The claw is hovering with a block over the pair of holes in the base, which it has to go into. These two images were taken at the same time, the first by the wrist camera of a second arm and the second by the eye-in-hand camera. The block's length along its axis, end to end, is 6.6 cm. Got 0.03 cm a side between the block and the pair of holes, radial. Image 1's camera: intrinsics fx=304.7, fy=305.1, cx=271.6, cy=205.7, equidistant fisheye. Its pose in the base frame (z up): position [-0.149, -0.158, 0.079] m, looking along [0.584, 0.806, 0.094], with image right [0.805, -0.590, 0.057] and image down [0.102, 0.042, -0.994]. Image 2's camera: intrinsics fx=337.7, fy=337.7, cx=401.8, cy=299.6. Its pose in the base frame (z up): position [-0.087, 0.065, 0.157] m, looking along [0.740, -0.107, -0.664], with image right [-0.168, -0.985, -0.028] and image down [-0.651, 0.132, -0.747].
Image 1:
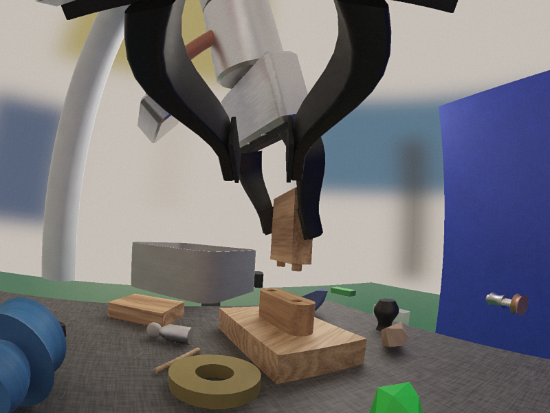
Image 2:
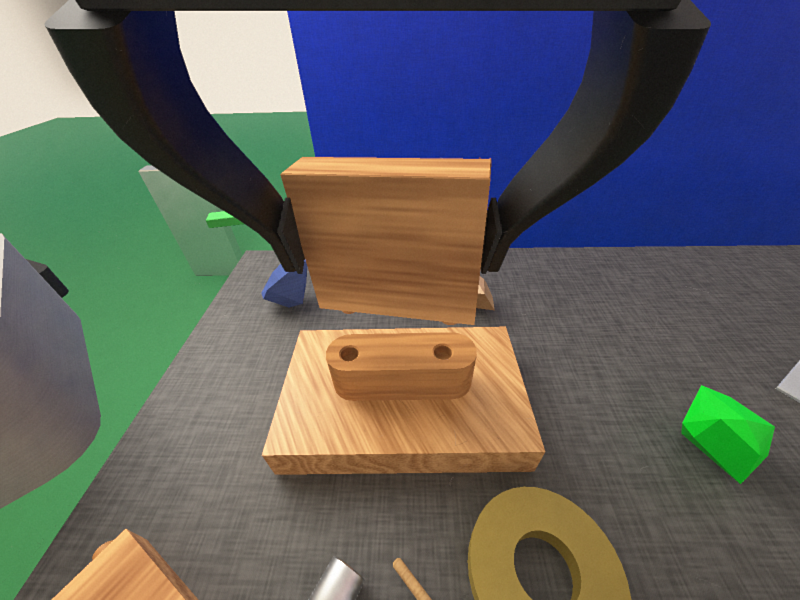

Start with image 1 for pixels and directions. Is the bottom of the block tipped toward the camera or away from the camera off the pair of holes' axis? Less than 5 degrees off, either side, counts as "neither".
neither
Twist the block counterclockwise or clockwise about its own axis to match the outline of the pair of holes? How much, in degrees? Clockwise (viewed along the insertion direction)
counterclockwise, 12 degrees
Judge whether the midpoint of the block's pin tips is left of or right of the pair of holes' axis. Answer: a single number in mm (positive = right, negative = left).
3
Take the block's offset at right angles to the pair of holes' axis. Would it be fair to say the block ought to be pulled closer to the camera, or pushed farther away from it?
pushed
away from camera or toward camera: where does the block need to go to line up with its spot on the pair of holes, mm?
away from camera, 1 mm
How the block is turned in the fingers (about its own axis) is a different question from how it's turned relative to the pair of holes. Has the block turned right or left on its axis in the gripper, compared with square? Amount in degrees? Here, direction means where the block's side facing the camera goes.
left, 13 degrees
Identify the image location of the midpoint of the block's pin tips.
[288, 268]
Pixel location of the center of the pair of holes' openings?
[283, 295]
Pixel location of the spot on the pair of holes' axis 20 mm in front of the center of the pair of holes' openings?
[284, 273]
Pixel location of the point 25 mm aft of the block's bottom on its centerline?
[289, 240]
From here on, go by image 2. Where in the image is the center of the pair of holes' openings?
[396, 352]
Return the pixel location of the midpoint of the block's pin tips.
[398, 313]
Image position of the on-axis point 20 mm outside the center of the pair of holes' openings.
[394, 324]
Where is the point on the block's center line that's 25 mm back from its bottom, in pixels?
[394, 269]
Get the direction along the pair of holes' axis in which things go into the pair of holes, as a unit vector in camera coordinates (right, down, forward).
[0.03, 0.75, 0.66]
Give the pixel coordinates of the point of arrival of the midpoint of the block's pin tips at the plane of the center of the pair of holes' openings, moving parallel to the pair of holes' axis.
[400, 348]
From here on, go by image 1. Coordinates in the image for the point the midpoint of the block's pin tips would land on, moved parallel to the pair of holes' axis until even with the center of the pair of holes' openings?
[286, 295]
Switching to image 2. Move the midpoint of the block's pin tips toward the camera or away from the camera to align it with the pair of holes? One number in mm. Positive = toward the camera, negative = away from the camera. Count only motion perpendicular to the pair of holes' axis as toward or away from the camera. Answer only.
2
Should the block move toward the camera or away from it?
toward
